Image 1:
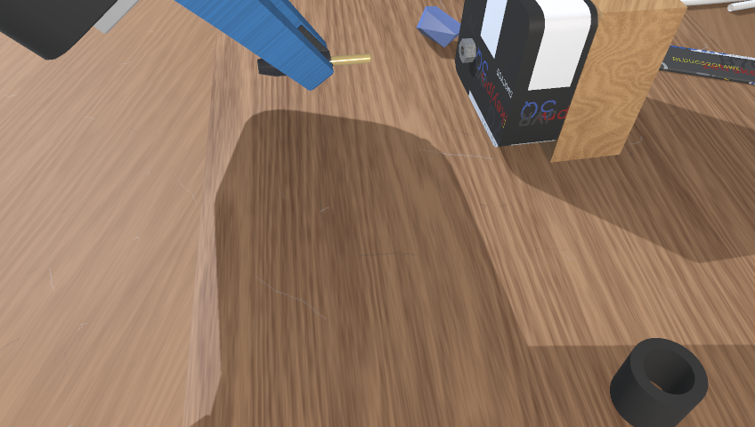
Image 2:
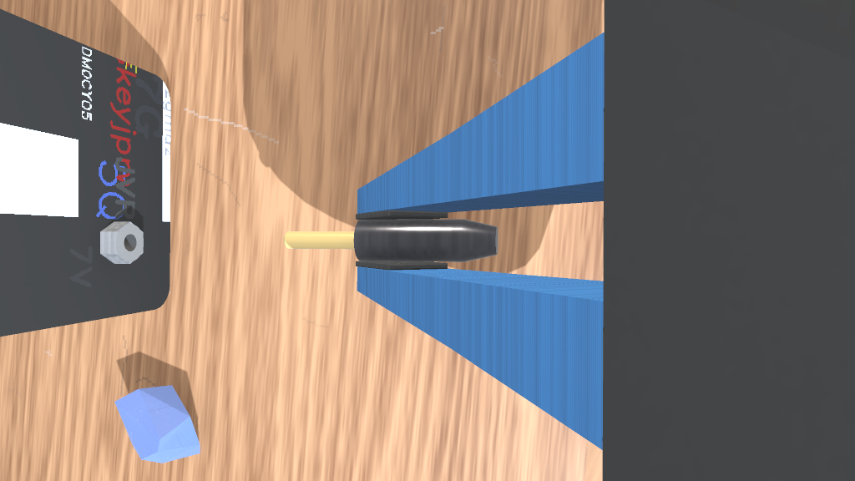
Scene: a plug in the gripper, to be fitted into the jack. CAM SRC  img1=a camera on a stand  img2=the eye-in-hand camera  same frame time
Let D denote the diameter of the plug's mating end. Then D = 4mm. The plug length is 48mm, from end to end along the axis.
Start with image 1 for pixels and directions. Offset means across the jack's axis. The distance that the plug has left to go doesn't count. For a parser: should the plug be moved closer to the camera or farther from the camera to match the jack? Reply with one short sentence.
It should be moved farther from the camera.

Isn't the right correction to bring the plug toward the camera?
No

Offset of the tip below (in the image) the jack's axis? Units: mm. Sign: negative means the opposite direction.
0

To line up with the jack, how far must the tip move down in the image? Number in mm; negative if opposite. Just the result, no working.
0

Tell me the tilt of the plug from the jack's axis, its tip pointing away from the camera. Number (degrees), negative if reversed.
0.0
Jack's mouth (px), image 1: (462, 50)
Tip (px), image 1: (371, 57)
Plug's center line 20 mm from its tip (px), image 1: (325, 61)
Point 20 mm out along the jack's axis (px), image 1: (419, 54)
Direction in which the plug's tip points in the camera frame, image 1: [0.98, -0.12, 0.18]
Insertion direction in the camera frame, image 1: [0.98, -0.12, 0.18]
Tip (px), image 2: (286, 239)
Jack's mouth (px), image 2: (130, 242)
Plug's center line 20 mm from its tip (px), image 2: (369, 240)
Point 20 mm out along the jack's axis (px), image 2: (202, 243)
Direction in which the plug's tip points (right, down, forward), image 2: [-0.98, 0.00, 0.21]
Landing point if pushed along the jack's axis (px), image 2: (128, 239)
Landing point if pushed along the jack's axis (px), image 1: (463, 50)

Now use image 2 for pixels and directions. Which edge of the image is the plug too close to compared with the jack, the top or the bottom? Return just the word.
top
